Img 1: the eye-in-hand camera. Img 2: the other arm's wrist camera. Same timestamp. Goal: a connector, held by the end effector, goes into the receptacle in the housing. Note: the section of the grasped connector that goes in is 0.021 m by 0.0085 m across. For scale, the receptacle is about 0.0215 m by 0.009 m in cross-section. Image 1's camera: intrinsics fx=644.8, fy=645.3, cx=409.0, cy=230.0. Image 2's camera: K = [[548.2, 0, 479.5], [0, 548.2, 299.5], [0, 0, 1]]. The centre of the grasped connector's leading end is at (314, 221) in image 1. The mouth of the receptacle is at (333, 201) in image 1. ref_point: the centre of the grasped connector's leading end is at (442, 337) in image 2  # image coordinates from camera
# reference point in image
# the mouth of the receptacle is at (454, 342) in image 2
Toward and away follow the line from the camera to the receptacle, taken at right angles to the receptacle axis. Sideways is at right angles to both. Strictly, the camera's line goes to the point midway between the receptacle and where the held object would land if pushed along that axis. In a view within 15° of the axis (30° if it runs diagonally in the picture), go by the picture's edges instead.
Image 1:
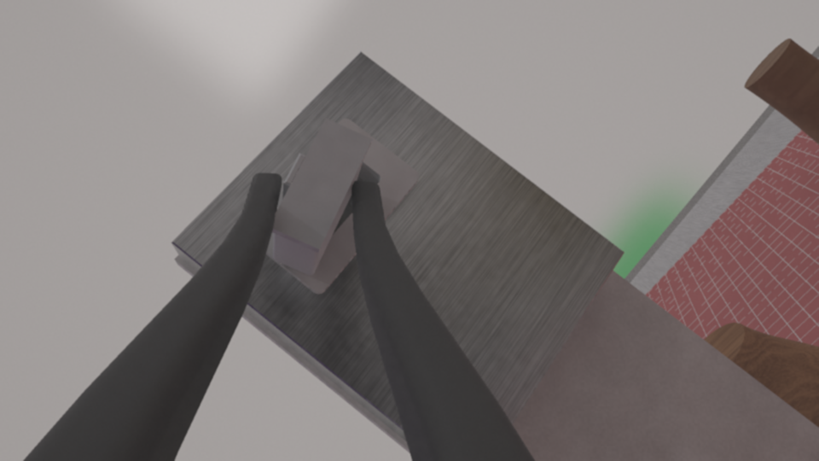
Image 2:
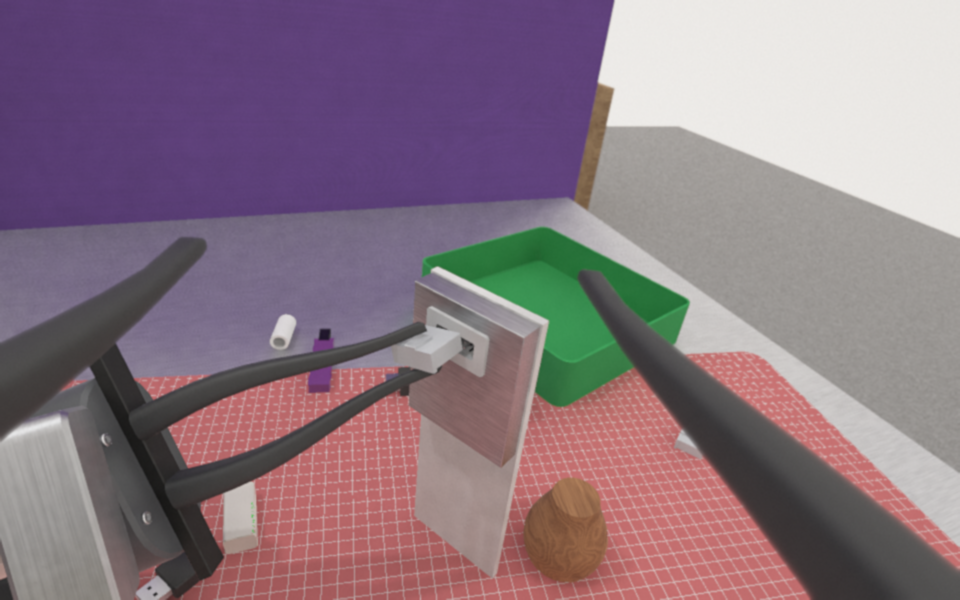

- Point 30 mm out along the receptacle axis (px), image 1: (342, 133)
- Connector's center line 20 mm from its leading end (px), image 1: (322, 181)
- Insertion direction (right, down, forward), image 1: [-0.16, 0.31, 0.94]
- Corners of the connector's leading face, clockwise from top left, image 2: (423, 324), (460, 332), (463, 350), (426, 341)
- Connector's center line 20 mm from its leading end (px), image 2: (411, 358)
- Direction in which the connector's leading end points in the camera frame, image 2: [0.59, -0.38, 0.71]
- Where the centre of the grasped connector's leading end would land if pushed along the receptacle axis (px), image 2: (443, 336)
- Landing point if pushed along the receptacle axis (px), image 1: (314, 222)
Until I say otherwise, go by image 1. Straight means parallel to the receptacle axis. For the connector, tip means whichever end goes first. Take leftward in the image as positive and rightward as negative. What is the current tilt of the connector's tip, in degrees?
2°
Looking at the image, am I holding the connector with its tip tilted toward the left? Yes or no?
Yes
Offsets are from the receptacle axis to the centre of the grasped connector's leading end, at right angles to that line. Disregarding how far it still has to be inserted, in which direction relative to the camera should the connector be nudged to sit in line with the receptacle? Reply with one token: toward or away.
away
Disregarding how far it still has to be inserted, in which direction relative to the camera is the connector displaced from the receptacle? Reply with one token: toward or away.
toward
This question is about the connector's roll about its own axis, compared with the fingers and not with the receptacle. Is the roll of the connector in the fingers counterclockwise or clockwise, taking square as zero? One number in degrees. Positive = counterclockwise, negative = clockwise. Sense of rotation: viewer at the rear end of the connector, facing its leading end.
-21
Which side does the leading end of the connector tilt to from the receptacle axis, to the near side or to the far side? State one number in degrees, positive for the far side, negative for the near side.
-1
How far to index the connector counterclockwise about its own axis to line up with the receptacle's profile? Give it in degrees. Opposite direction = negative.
-15
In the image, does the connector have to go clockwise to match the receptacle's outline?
Yes.
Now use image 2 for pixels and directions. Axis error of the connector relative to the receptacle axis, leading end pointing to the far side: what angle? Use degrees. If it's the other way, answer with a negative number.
1
